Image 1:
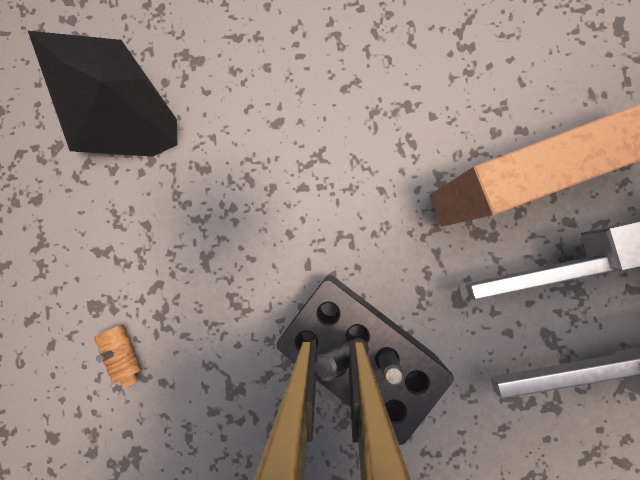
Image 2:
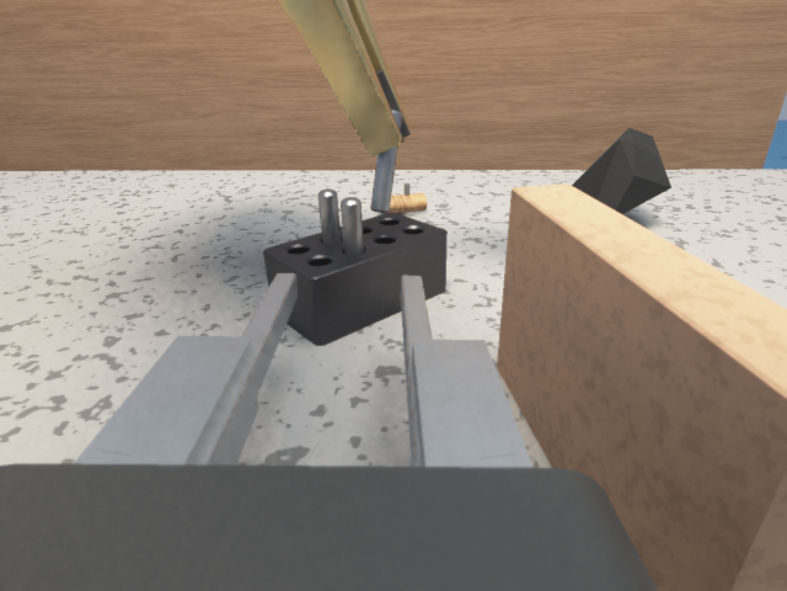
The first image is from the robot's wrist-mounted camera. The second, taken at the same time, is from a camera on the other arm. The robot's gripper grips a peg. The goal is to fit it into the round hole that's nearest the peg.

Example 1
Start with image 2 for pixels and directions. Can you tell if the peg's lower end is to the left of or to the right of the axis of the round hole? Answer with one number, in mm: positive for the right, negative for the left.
-2
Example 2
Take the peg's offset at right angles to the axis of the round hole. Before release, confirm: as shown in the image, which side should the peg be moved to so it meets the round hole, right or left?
Right
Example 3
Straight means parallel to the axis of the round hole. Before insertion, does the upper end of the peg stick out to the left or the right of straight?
right
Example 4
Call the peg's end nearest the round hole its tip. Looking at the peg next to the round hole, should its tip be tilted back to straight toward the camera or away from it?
Its tip should be tilted back away from the camera.
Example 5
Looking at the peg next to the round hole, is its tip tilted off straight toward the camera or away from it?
Its tip is tilted off toward the camera.
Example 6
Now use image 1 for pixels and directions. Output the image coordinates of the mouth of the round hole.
[357, 336]
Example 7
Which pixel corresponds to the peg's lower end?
[359, 347]
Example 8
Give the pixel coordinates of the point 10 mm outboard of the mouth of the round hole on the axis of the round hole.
[358, 341]
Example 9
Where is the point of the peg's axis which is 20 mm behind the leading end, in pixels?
[345, 355]
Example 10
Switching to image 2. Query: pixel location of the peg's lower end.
[379, 212]
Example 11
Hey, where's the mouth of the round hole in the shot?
[385, 239]
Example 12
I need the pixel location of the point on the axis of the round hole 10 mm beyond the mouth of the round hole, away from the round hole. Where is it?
[384, 217]
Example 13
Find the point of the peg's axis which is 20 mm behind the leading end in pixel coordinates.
[385, 165]
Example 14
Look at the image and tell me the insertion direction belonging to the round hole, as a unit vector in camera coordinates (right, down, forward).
[0.03, 0.89, 0.46]
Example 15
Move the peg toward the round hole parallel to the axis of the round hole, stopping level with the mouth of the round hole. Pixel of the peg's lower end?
[380, 239]
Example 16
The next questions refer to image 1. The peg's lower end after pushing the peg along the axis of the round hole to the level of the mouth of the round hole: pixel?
[358, 340]
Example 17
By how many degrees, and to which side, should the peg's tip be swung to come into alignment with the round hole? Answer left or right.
19 degrees, left
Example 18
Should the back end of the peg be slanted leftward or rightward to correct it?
It should be slanted rightward.
